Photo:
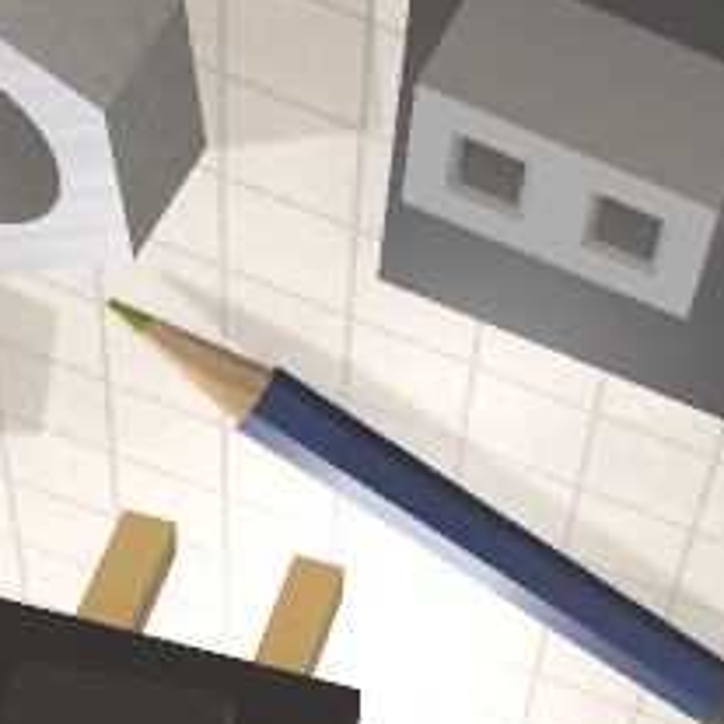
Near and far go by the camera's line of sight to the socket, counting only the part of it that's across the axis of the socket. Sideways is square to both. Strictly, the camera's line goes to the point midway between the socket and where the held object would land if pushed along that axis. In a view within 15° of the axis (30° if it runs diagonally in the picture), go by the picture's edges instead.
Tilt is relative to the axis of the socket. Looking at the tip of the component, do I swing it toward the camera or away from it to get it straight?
Toward
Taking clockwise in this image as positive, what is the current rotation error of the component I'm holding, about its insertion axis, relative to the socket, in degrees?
-3°
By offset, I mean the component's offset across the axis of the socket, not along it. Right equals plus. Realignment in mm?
9 mm
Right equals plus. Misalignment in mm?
-9 mm
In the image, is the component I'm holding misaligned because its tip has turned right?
No
